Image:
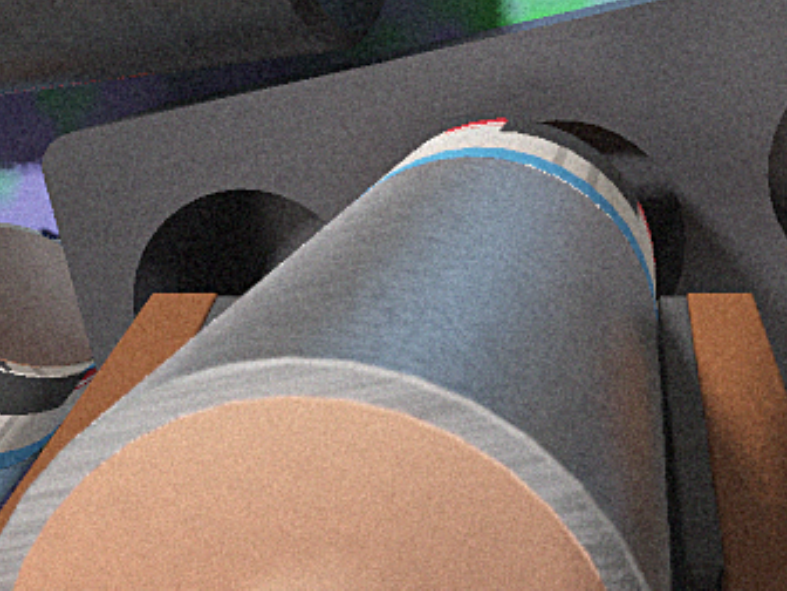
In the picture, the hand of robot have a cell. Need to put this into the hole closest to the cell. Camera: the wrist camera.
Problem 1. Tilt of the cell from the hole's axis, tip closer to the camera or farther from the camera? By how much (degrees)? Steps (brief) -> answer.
If it were straight, the cell would be seen about 21° from end-on
It's seen about 21° from end-on
Its tail end leans 21 - 21 = 0°
Answer: 0°
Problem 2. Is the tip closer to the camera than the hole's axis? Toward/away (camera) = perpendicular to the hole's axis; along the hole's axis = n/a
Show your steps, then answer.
Tip at (508,262), hole at (562,241)
Gap along the axis ≈ 21.2 mm
Pushed straight in, it lands at (530,208)
Its miss has a component of 20.5 px closer to the camera
Scale that way ≈ 7.1 px/mm
Offset = 20.5 / 7.1 = 2.9 mm
Answer: Yes
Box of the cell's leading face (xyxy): [366, 118, 653, 402]
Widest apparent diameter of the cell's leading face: 290 px
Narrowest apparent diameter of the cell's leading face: 280 px
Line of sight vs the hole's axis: 19°
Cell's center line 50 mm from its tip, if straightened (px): (381,561)
